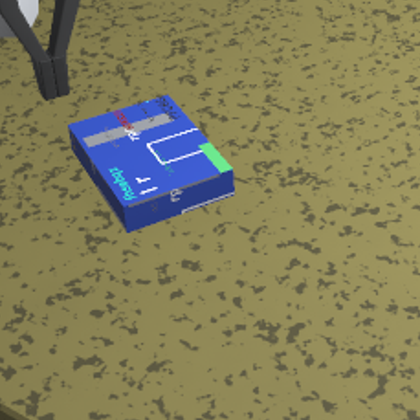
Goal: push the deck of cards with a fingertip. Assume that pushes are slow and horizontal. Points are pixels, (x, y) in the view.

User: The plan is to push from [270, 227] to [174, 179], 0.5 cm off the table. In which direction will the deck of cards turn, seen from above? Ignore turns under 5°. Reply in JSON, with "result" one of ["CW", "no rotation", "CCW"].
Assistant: {"result": "no rotation"}
